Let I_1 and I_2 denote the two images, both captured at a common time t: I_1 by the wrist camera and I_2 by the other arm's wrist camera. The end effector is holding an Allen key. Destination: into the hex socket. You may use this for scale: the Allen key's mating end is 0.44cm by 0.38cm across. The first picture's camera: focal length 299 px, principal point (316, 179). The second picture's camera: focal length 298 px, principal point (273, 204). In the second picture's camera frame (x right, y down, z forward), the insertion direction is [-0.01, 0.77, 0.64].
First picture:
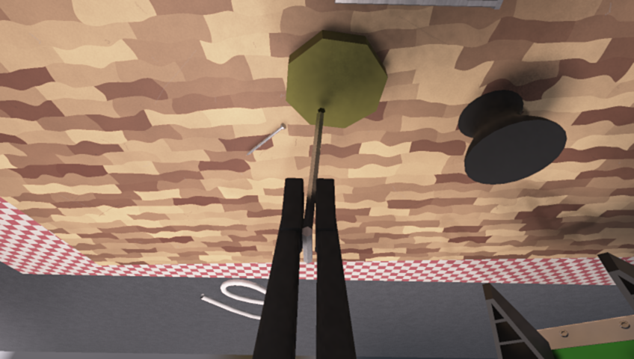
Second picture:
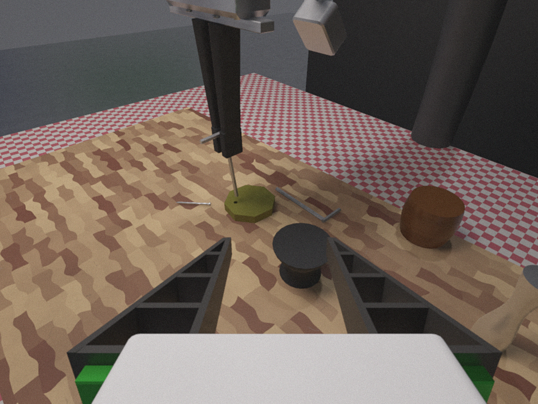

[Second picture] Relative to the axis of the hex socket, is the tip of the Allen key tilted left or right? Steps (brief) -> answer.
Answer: Tip at (236, 195)
30 mm back along its center line: (232, 171)
If it were straight, that would be at (234, 171)
The difference has a component of 2.4 px left
At about 1.04 px/mm, that's 2.4 / 1.04 = 2.3 mm
Its back end leans asin(2.3 / 30) = 4° that way, so its tip points right
Answer: Right
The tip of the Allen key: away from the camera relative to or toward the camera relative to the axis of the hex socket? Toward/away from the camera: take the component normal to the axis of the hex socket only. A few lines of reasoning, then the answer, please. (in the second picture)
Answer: The second picture: tip at (236, 195), hex socket at (235, 202)
The first picture: tip at (320, 114), hex socket at (321, 110)
Let g be the gap along the axis, d the offset away from the second picture's camera, and s the offset to the right in the second picture
s ≈ 1.7 mm
In the second picture it looks 6.5 mm out along the axis: 0.77 g + 0.63 d = 6.5
In the first picture it looks 2.0 mm out along the axis: 0.6 g - 0.46 d - 0.65 s = 2.0
Solving: g = 6.8 mm, d = 2.1 mm
Answer: Away
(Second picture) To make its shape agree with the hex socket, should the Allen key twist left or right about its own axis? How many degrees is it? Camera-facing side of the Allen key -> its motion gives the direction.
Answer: Hard to tell from this view: probably between 10 deg right and 43 deg right. I'd look again from closer, or from another side.
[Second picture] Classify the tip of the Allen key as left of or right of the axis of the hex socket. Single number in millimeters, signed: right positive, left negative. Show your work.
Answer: Tip at (236, 195), hex socket at (235, 202)
Gap along the axis ≈ 6.8 mm
Pushed straight in, it lands at (237, 200)
Its miss has a component of 1.7 px right
Scale that way ≈ 0.96 px/mm
Offset = 1.7 / 0.96 = 1.8 mm
Answer: 1.8
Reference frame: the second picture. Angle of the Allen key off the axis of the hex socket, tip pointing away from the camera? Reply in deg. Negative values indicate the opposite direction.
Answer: -2
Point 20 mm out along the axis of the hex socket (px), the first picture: (321, 134)
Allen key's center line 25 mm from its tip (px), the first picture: (316, 148)
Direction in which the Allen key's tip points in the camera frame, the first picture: [0.08, -0.79, 0.61]
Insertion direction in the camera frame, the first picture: [0.01, -0.77, 0.64]
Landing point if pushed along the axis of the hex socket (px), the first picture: (320, 107)
